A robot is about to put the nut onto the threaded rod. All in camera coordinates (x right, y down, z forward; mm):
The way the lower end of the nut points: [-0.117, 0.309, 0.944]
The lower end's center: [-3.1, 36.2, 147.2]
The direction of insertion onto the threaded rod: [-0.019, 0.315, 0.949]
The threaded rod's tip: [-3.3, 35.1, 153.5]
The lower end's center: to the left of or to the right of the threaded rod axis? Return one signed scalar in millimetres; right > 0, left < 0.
0.1
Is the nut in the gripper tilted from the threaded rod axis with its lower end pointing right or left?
Left
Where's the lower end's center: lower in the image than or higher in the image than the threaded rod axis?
Lower
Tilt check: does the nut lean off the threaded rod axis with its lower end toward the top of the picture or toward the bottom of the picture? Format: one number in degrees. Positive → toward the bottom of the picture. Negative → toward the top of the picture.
0
